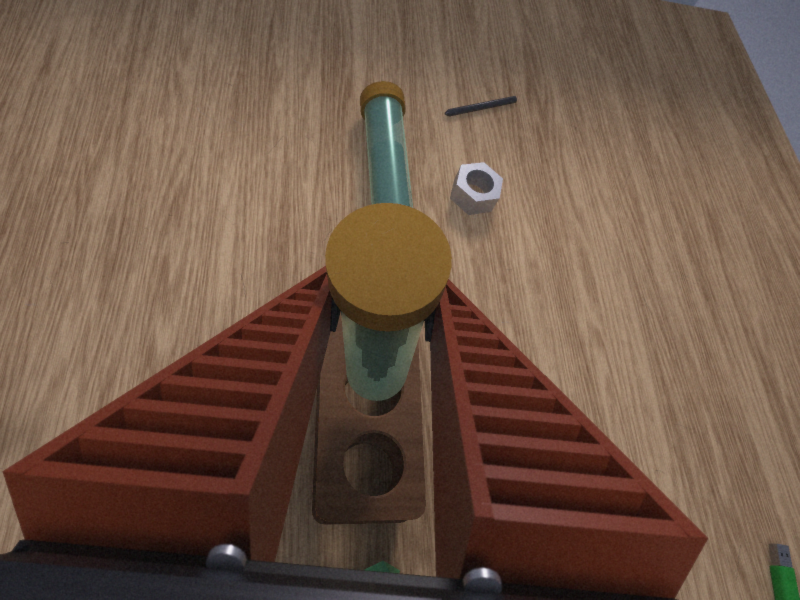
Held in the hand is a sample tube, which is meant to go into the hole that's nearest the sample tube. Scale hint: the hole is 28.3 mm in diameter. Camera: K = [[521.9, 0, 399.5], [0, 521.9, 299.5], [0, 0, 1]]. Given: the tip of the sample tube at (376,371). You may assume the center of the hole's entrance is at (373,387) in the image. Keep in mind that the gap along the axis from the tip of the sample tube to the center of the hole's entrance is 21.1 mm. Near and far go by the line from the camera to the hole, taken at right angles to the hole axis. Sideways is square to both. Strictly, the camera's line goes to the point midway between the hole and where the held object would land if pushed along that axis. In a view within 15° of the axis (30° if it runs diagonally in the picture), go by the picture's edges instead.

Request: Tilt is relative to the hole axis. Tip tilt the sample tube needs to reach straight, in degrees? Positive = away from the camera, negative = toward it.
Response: -6°

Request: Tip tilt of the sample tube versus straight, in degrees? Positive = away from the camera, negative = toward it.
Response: +6°

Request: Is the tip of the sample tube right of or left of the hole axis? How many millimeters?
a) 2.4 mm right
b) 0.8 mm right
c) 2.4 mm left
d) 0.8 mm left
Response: c

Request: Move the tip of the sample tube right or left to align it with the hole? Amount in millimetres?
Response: 2.4 mm right

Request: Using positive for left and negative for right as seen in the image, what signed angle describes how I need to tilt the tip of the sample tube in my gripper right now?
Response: 6°

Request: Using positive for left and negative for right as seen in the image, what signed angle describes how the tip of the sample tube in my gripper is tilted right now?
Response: -6°

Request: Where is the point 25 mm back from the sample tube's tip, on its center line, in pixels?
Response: (378,354)

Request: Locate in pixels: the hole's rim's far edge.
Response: (386,363)

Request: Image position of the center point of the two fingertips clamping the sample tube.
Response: (385,293)

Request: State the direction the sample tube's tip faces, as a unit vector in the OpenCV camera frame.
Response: [-0.07, 0.39, 0.92]

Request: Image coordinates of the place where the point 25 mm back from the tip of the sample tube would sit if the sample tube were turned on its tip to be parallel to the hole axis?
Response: (386,352)

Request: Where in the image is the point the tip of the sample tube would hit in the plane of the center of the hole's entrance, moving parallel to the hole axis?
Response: (369,384)
